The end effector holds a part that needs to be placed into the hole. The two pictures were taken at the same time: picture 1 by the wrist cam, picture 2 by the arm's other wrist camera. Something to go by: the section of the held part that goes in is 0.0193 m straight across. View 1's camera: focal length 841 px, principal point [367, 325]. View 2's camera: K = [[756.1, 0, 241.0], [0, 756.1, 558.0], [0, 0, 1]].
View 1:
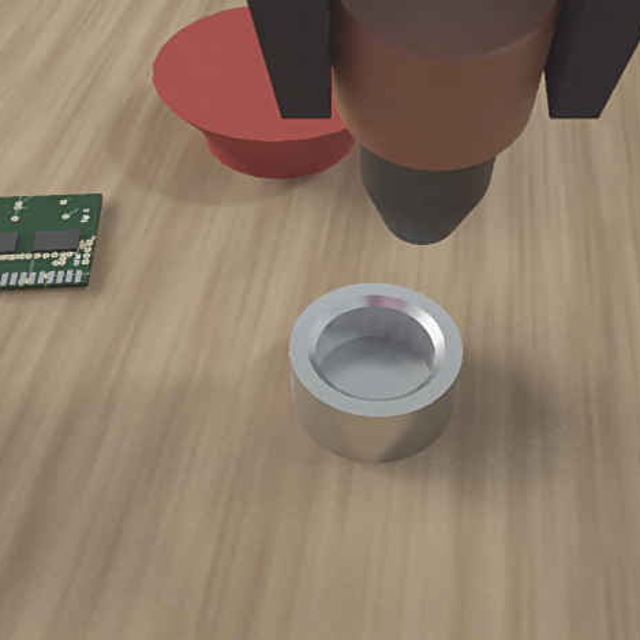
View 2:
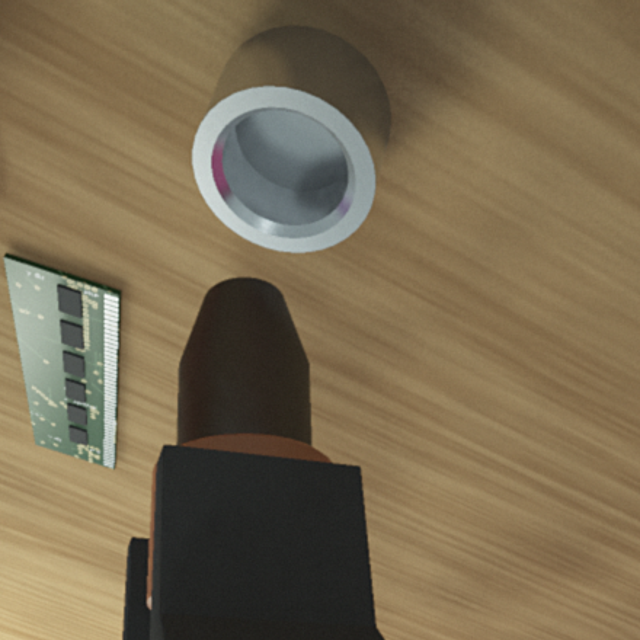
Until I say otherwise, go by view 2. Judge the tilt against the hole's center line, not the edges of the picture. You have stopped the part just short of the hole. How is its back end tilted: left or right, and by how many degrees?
Right, 15°

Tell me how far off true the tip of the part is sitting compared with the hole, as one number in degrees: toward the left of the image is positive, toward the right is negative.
15°

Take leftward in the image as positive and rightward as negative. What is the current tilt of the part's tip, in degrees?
15°

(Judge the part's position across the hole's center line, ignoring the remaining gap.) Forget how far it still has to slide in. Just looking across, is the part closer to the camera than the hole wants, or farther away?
closer

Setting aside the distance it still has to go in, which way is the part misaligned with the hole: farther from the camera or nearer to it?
Nearer

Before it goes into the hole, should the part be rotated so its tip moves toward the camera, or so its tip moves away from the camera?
It should be rotated so its tip moves away from the camera.

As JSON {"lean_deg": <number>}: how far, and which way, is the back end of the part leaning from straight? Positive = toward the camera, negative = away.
{"lean_deg": -2}
